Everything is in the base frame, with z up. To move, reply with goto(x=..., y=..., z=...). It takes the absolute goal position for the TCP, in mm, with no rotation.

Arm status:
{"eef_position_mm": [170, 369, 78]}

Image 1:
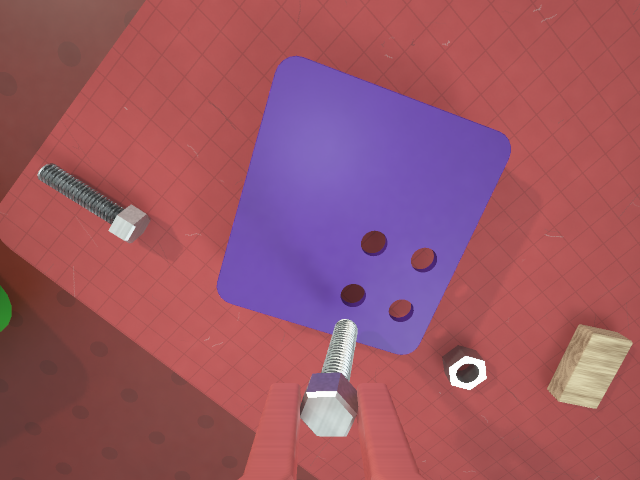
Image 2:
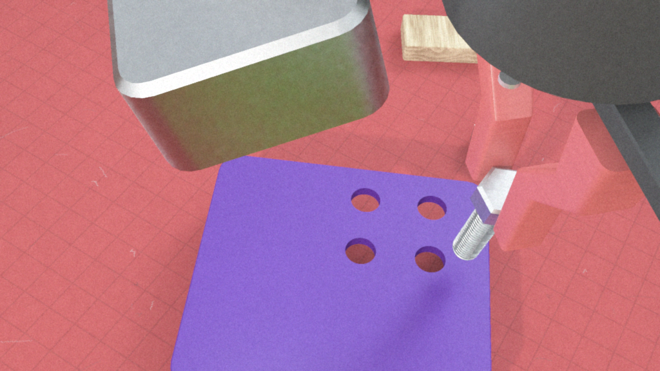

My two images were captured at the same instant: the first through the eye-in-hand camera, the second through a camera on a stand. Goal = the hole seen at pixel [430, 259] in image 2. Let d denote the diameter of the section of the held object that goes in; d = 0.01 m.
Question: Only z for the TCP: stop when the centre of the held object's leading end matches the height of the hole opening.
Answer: goto(x=170, y=369, z=68)
